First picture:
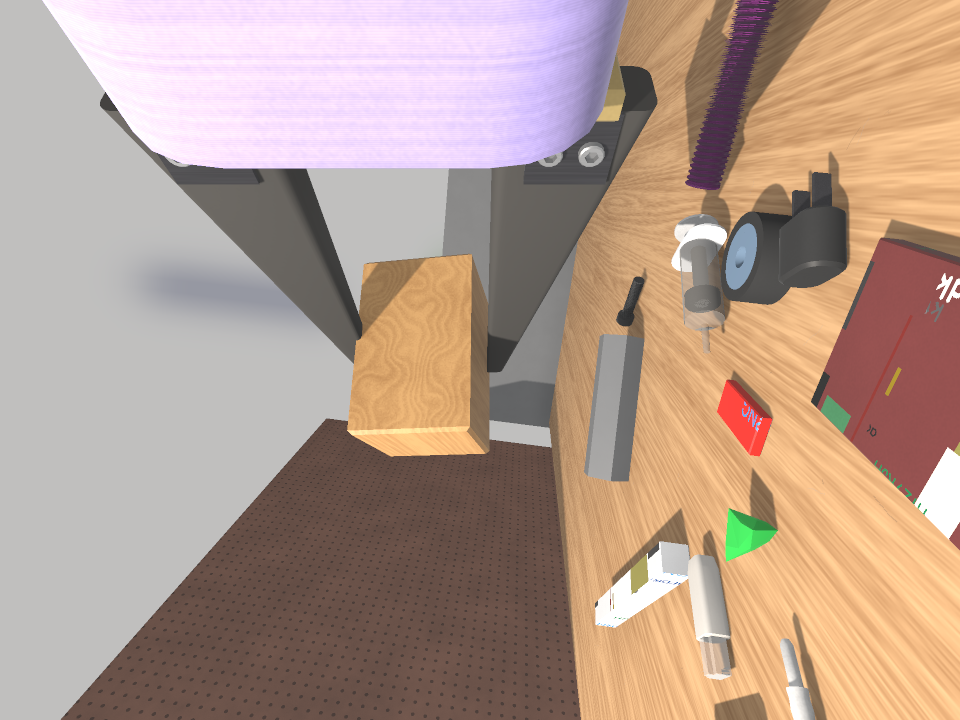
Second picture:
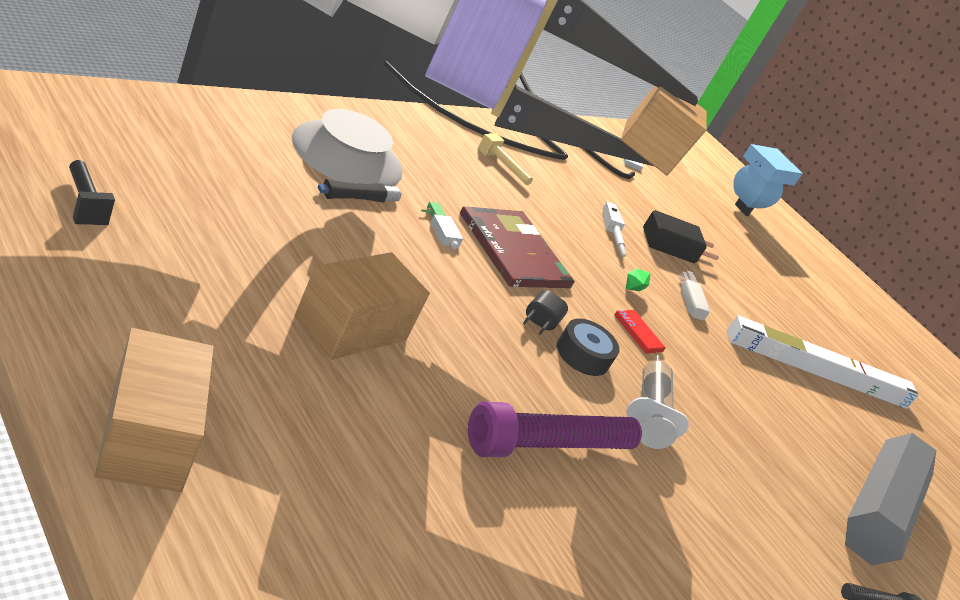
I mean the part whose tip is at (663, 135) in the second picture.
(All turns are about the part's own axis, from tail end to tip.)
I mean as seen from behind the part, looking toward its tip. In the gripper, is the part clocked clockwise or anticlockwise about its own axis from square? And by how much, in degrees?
10 degrees anticlockwise

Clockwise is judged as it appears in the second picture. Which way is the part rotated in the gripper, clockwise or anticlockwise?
clockwise

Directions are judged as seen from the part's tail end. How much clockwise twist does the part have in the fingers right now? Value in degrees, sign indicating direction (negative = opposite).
-10

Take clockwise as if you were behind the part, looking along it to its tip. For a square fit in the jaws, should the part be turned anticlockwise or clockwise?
clockwise
